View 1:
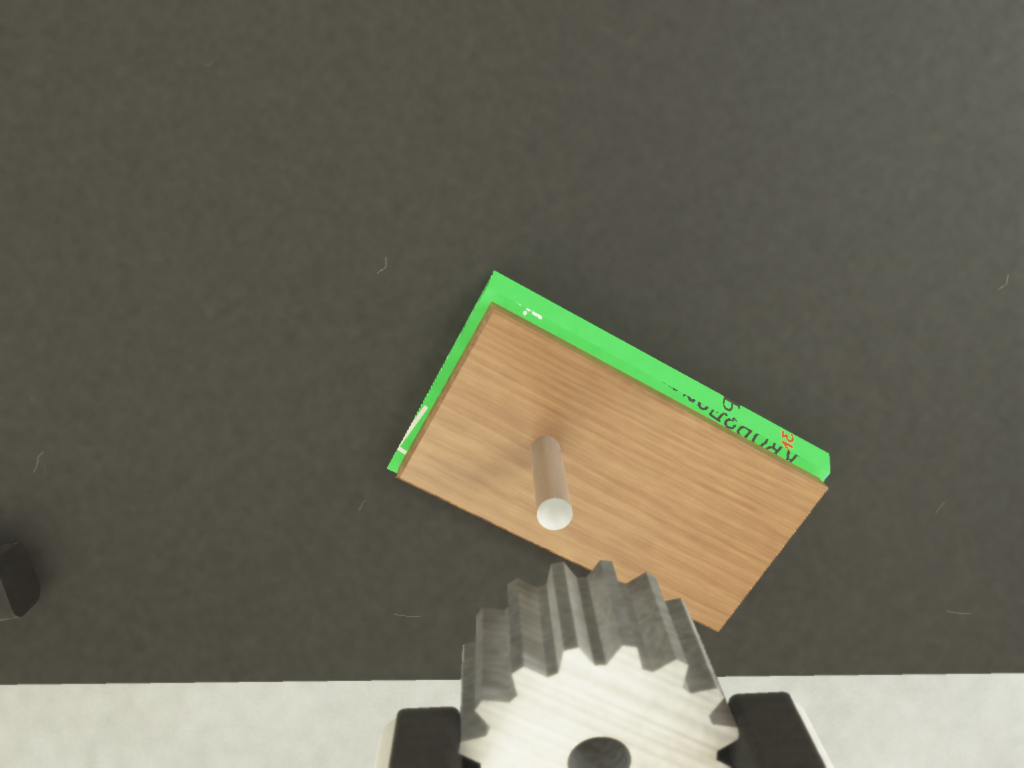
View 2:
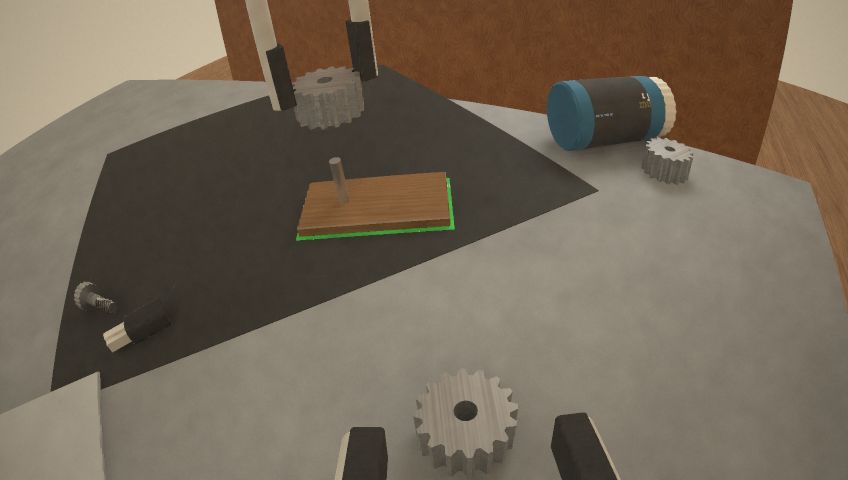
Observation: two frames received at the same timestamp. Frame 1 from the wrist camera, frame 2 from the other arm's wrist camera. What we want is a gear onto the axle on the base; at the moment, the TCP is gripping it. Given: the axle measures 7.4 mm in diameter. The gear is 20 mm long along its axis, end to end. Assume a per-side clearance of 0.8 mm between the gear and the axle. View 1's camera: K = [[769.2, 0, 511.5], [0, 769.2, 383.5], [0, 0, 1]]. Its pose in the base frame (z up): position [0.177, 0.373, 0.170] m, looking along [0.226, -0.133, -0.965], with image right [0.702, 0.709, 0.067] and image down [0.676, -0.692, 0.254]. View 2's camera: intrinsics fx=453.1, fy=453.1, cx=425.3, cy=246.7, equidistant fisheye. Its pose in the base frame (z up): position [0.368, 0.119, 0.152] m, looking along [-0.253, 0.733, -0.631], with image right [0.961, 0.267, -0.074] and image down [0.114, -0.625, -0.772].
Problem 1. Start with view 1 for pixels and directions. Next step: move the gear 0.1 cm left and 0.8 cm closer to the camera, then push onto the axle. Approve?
Yes. It's already straight, so go ahead.
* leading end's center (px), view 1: (581, 662)
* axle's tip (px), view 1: (554, 514)
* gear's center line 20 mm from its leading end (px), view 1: (598, 759)
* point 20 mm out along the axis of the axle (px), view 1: (562, 568)
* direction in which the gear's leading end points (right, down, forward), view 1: [-0.04, -0.34, 0.94]
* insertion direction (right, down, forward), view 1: [-0.02, -0.33, 0.94]
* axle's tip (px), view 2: (334, 160)
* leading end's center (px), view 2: (330, 112)
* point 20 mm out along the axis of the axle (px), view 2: (328, 133)
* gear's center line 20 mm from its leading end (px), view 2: (324, 80)
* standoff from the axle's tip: 3.7 cm
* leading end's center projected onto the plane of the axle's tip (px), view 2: (341, 164)
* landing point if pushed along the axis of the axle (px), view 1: (563, 545)
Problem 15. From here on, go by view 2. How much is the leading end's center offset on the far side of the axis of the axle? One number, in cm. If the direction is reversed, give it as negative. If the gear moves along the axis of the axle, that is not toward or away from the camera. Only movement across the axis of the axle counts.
-0.7
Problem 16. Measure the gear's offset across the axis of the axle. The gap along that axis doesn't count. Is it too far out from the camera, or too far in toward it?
Too far in toward the camera, 7 mm.
